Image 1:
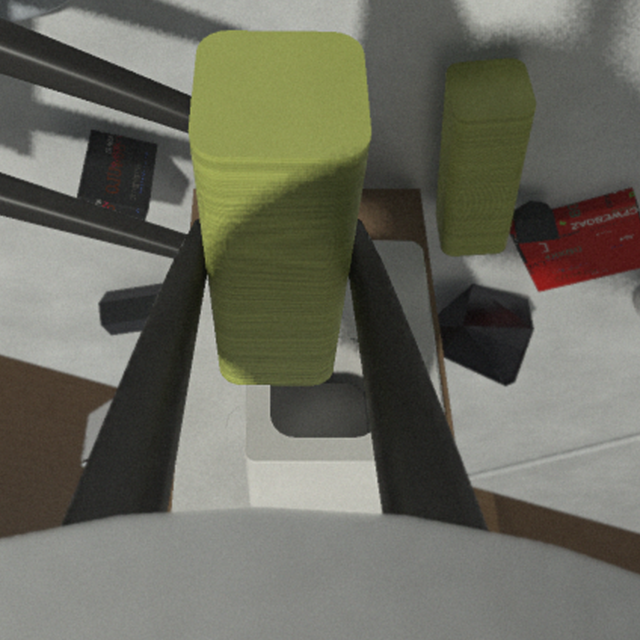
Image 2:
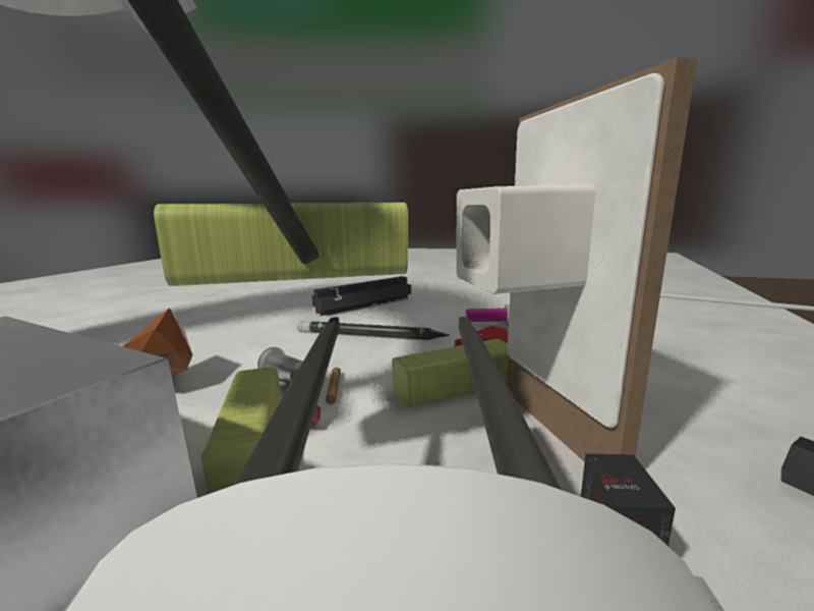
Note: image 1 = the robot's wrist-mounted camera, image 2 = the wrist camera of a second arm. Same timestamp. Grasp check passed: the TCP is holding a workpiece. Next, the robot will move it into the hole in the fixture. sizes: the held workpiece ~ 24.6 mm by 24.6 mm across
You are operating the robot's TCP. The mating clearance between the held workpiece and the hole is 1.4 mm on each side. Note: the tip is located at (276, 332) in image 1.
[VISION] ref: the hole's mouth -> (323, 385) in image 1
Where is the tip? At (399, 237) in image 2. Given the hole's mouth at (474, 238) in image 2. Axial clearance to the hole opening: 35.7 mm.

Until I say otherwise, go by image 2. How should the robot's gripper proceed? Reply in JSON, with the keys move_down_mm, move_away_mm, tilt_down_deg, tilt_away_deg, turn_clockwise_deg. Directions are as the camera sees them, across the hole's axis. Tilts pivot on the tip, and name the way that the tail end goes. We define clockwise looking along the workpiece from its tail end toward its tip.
{"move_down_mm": 2.2, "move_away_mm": 12.1, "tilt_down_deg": 1, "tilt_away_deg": -1, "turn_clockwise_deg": 0}
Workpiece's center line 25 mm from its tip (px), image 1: (277, 273)
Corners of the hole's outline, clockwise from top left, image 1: (270, 337), (372, 337), (380, 437), (269, 437)
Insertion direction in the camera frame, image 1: [0.00, 0.61, 0.79]
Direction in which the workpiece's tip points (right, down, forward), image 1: [-0.01, 0.59, 0.81]
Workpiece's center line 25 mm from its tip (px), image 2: (330, 239)
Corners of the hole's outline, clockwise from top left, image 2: (461, 204), (491, 204), (488, 276), (461, 266)
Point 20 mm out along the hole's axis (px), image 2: (429, 241)
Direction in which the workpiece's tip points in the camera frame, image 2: [0.97, -0.07, 0.23]
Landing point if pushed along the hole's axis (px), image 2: (488, 232)
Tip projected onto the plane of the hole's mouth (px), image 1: (277, 397)
